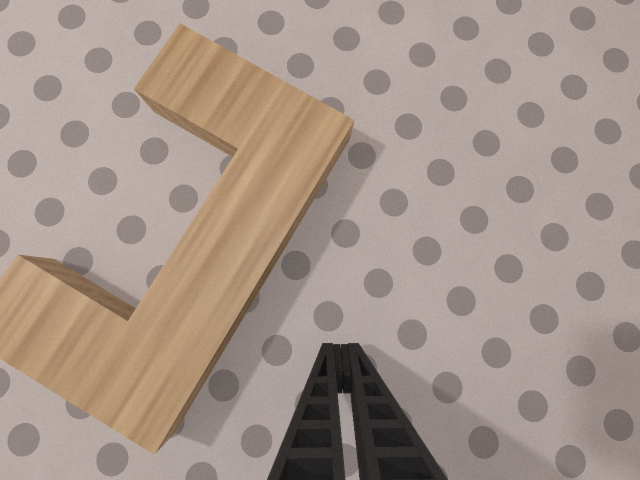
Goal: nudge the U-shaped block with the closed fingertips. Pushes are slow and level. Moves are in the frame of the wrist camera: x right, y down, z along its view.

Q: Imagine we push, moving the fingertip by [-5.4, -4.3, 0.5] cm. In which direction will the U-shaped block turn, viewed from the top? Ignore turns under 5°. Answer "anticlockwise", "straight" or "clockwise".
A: straight

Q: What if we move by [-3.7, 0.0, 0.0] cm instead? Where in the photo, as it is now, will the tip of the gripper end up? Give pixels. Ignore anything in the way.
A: [232, 352]

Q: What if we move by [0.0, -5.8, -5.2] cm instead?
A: [353, 148]

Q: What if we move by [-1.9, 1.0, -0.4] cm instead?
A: [283, 386]
